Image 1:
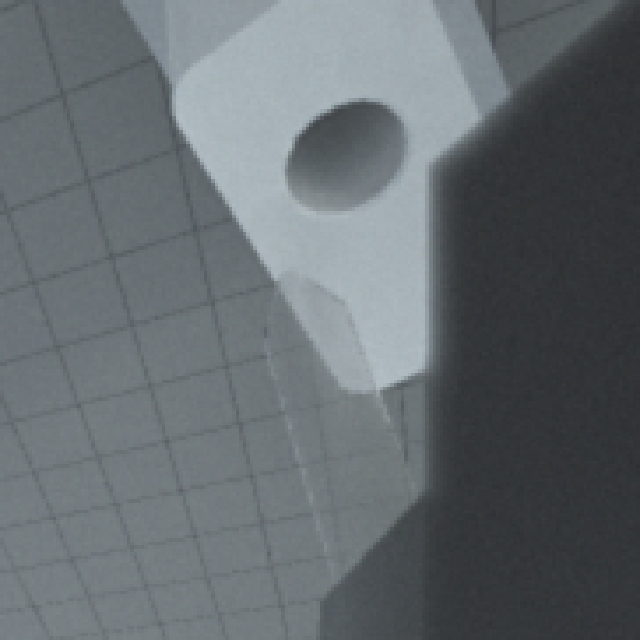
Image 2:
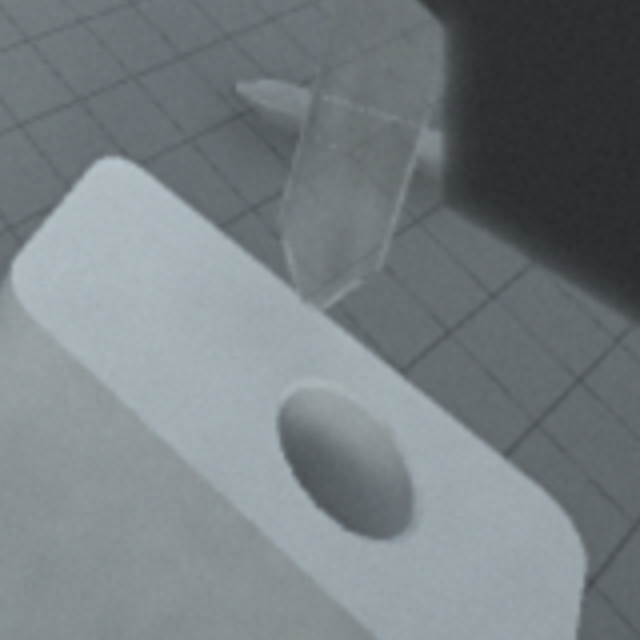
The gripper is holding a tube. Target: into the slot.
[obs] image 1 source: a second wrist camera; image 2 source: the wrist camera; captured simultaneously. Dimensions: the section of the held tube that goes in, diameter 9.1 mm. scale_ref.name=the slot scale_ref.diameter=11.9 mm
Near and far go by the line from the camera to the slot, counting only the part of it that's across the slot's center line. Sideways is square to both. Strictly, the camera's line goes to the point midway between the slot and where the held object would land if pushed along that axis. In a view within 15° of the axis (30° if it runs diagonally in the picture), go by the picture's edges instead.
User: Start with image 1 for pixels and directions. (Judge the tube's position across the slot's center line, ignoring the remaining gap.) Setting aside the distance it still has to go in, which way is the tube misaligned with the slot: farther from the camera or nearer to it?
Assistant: Farther
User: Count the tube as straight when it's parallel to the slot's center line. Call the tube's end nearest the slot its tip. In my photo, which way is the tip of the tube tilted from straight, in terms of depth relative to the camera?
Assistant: Toward the camera
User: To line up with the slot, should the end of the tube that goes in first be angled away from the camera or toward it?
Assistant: away
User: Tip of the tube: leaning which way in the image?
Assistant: Left
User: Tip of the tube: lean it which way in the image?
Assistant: Right
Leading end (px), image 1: (289, 276)
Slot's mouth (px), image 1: (345, 161)
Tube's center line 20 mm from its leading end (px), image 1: (331, 406)
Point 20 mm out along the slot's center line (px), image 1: (377, 257)
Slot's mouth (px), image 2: (348, 456)
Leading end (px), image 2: (311, 301)
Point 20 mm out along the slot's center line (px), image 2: (470, 331)
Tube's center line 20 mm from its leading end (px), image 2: (358, 140)
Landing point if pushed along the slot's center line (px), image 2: (301, 313)
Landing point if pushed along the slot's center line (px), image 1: (287, 267)
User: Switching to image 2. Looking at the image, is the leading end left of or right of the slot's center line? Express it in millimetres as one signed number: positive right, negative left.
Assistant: -9.5
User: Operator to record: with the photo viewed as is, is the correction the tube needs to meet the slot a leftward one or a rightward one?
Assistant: Rightward
